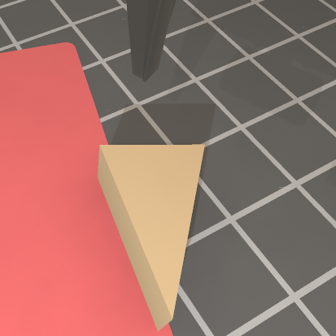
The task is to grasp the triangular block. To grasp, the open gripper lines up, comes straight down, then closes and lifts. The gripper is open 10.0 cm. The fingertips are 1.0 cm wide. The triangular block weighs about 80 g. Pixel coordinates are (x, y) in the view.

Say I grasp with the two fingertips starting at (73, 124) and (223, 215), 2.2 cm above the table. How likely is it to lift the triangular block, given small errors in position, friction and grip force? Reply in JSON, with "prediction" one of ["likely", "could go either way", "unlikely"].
{"prediction": "could go either way"}
